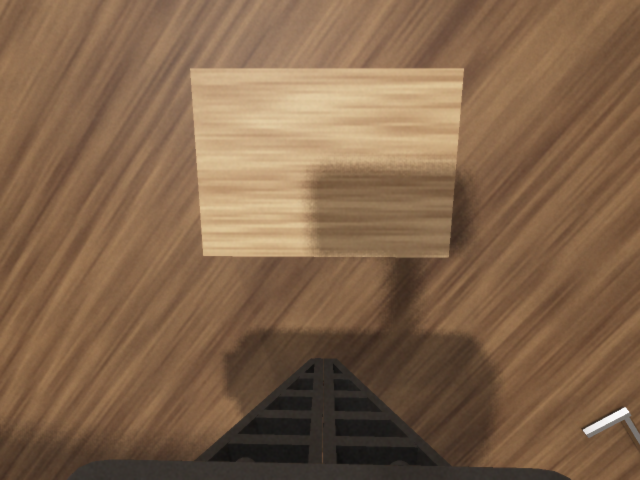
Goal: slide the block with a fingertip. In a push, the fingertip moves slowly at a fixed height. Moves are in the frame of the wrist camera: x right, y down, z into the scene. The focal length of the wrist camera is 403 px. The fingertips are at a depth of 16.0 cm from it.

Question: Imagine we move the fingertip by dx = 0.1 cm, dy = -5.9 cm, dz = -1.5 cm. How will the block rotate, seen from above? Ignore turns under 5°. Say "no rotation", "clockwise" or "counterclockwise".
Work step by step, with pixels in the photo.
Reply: The push goes from (323, 365) to (328, 213).
In the photo, it goes mostly up.
The center of mass is at (325, 164).
The push's line passes through the center of mass.
Pushing up, through the center of mass, slides it with almost no turn.
Answer: no rotation
